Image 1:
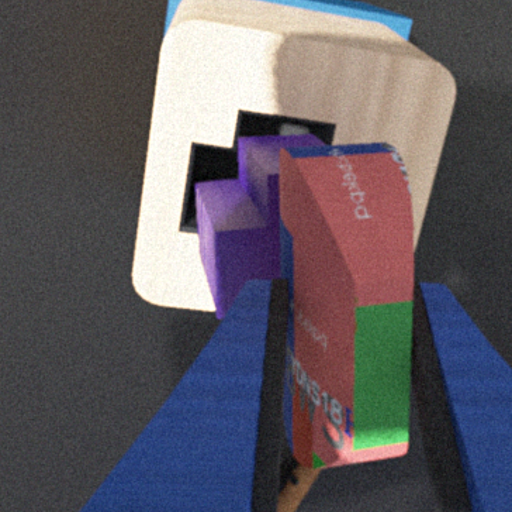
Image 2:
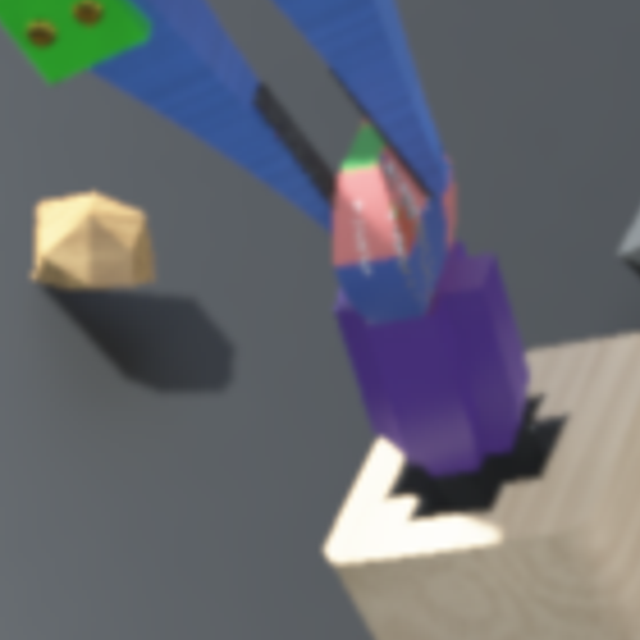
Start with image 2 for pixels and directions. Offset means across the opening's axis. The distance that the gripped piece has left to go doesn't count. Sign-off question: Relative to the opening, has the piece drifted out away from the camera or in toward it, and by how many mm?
Out away from the camera, 1.2 mm
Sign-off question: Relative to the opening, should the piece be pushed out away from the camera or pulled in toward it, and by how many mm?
In toward the camera, 1.2 mm
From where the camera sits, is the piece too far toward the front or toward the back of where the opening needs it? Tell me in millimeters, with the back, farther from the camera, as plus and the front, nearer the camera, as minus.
+1.2 mm
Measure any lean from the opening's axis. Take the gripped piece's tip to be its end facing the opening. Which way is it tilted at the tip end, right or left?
left
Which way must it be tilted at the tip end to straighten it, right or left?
right
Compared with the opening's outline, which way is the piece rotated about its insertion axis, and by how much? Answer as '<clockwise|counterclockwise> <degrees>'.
counterclockwise 10
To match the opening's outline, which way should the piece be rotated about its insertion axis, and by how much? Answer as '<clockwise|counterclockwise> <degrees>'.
clockwise 10
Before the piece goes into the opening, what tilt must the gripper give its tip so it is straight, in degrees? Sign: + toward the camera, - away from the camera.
-2°
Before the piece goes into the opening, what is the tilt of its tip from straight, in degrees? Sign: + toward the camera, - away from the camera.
+2°
